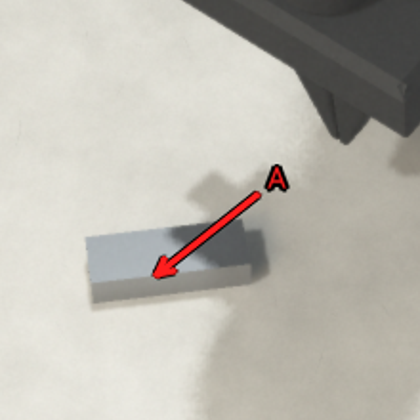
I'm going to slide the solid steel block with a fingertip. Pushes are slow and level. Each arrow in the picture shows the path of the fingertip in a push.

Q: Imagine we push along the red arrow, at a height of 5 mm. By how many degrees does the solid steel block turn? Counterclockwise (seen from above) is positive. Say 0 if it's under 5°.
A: -45
